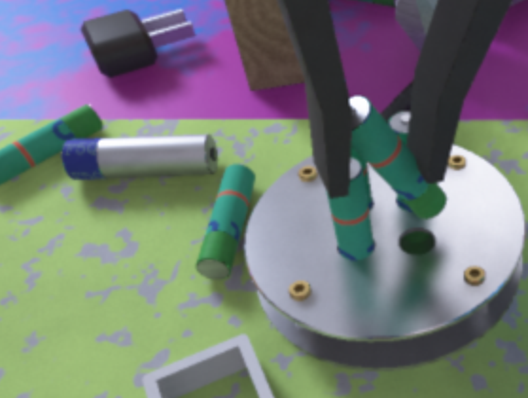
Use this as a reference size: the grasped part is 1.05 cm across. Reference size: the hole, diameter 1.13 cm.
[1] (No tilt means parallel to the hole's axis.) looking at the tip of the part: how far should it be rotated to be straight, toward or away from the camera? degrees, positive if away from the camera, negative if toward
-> -12°
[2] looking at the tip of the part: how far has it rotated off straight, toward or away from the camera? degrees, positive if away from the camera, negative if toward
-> +12°
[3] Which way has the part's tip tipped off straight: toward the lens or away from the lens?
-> Away from the lens, by 12°.
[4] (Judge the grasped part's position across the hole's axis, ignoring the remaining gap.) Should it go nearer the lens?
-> Yes
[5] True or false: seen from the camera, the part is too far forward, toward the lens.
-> False
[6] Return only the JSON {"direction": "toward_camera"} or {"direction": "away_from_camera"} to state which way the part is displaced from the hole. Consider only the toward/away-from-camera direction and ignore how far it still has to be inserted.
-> {"direction": "away_from_camera"}
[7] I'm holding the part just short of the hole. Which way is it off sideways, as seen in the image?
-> Right.
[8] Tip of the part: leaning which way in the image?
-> Right
